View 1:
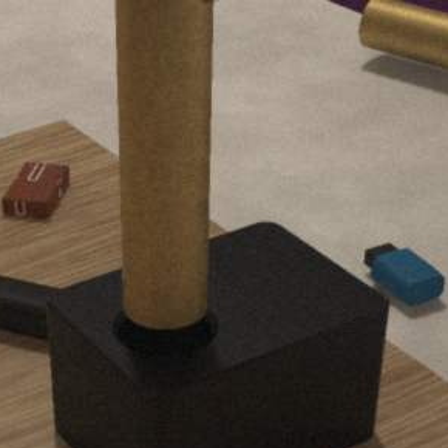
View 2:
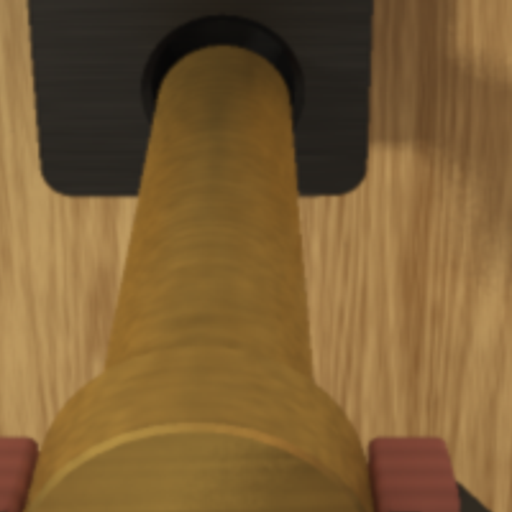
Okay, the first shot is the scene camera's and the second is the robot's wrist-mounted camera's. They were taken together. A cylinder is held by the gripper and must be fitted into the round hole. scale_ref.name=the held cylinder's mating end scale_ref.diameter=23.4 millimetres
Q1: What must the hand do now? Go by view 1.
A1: It's lined up and straight, so guide it straight in.
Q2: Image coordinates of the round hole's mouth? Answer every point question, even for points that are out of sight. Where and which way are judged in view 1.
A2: [165, 326]
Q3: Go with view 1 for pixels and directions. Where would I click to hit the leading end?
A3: [165, 305]
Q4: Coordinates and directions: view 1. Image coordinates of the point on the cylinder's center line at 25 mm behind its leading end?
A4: [164, 226]
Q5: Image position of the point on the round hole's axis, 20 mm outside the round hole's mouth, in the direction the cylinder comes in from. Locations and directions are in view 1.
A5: [164, 264]
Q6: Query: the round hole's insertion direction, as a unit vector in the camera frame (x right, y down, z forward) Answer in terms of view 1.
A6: [0.03, 0.77, 0.63]
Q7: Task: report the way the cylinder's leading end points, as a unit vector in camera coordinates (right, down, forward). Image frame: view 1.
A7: [0.03, 0.77, 0.63]
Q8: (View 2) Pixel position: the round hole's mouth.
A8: [223, 92]
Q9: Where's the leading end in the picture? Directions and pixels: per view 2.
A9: [223, 107]
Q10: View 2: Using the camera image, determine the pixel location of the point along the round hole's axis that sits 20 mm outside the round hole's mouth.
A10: [220, 137]
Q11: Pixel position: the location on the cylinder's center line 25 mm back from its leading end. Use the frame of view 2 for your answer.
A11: [220, 170]
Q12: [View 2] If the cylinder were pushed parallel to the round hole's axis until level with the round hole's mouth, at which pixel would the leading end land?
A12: [224, 93]
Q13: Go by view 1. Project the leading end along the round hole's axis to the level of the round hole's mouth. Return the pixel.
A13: [165, 327]
